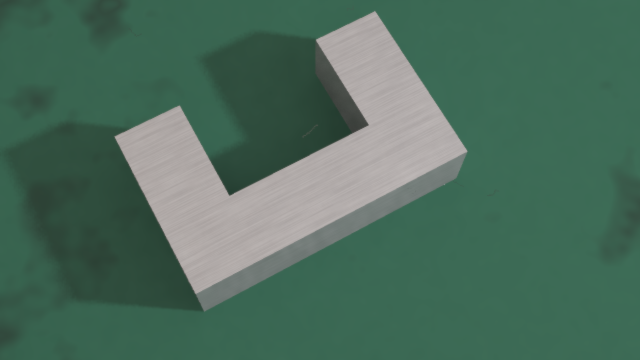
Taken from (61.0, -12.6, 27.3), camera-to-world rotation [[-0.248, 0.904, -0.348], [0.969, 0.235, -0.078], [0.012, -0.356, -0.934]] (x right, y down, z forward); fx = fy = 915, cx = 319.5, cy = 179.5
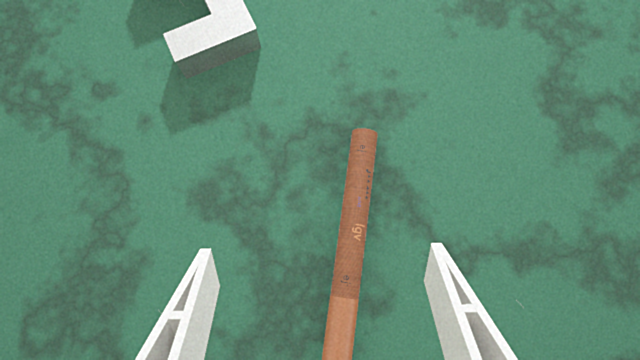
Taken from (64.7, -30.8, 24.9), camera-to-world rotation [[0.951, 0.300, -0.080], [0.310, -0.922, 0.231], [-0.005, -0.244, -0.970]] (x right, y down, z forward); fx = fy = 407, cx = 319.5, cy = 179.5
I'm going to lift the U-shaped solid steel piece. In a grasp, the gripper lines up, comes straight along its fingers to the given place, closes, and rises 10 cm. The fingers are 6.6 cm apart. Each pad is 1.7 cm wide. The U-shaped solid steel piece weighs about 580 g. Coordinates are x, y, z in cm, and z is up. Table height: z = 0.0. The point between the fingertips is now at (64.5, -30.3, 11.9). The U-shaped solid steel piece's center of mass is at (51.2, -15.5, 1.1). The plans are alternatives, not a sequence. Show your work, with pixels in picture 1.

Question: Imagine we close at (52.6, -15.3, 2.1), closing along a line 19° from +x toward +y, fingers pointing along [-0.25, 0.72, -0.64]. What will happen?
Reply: Open fingertips: (285, 101) and (302, 314)
Their height above the table: 2.1 cm
Way in: clear.
The fingers overlap it by 1.1 cm from their tips.
Width at the pads: 2.9 cm
Once gripped, the pads press on it about 30° from head-on.
Weight: about 580 g
Center of mass: (299, 171)
That's more twist than the pads can resist.
Answer: It swings in the fingers, since they grip too far from its center of mass.

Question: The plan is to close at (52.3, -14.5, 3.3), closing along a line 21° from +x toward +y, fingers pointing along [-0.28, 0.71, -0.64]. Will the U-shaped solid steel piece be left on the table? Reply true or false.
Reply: Open fingertips: (309, 82) and (337, 301)
Their height above the table: 3.3 cm
Way in: clear.
Between the pads: nothing. They close 0.5 cm to the side of it.
Answer: true
